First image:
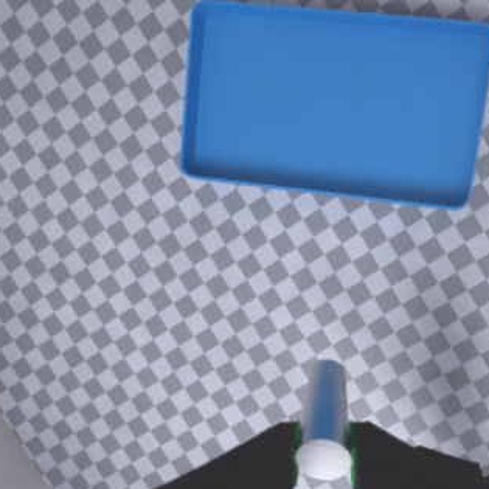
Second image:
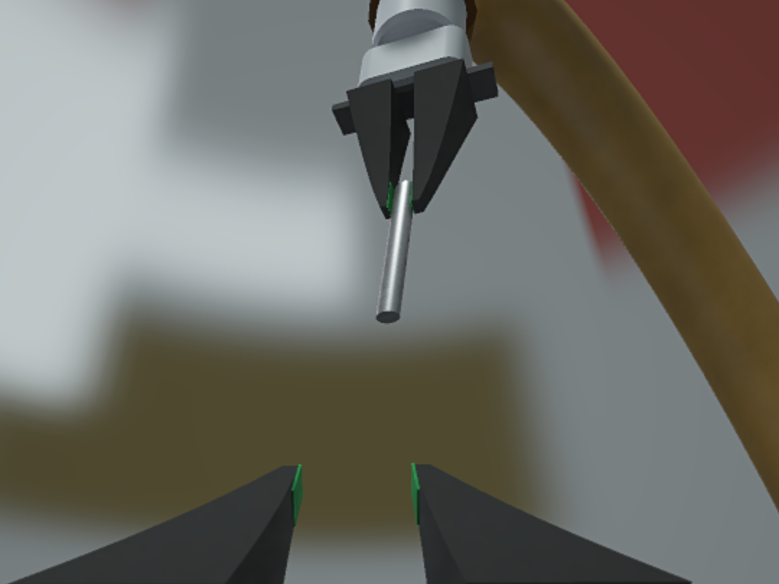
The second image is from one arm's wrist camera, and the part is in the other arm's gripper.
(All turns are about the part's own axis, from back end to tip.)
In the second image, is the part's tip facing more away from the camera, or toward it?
Toward
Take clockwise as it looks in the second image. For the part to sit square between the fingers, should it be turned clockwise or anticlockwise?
Clockwise
